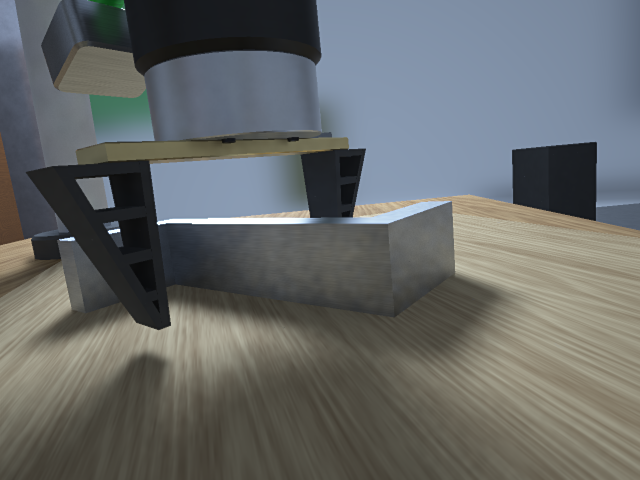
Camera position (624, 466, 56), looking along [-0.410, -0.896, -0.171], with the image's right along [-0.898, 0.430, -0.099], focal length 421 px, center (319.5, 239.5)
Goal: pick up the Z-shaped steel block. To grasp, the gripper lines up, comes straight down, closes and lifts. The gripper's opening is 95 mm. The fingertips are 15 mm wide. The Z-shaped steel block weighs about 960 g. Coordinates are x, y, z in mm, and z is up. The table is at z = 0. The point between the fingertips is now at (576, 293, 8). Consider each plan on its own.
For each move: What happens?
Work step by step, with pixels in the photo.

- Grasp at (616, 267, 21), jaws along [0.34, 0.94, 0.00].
Open fingertips: (177, 245) and (110, 294)
Their height above the table: 21 mm
Way in: a finger hits the Z-shaped steel block at (187, 221).
Answer: A finger hits the Z-shaped steel block on the way in.

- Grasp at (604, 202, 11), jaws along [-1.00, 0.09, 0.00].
Open fingertips: (80, 271) and (247, 245)
Their height above the table: 11 mm
Way in: clear.
The fingers overlap it by 23 mm from their tips.
They meet a corner or a slope.
That's too steep for friction to hold.
Answer: It slips out as the fingers close.

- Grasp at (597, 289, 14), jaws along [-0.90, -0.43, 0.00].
Open fingertips: (90, 317) and (285, 254)
Their height above the table: 14 mm
Way in: clear.
The fingers overlap it by 20 mm from their tips.
Width at the pads: 14 mm
Once gripped, the pads press on it head-on.
Weight: about 960 g
Center of mass: (257, 256), 1 mm horizontally from the middle of where it's gripped
The pads can hold that.
Answer: It's held firmly, and lifts cleanly.
